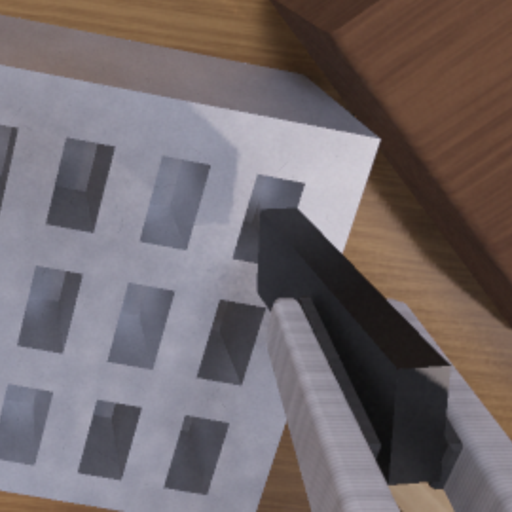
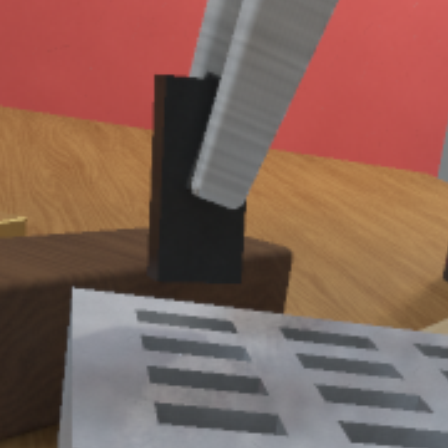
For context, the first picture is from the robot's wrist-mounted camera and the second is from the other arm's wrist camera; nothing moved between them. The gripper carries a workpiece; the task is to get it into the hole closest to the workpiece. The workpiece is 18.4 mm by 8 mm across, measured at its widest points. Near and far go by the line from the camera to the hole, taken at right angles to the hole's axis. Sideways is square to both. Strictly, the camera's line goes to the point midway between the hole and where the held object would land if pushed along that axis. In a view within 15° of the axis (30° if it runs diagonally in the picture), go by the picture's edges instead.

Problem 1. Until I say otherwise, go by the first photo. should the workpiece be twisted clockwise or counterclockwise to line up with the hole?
clockwise
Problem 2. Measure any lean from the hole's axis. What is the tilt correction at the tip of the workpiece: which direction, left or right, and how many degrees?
Right, 5.6°
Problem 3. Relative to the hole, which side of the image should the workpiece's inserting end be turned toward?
Right
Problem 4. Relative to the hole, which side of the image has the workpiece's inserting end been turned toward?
Left
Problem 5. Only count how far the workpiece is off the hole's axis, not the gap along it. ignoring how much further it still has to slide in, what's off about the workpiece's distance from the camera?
it's too close
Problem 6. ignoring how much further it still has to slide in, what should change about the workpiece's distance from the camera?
make it farther
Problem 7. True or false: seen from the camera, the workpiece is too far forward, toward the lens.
True
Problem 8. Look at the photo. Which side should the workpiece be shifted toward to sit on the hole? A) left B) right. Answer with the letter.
B
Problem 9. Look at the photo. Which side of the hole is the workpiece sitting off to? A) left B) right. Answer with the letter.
A
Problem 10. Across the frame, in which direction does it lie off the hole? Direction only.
left
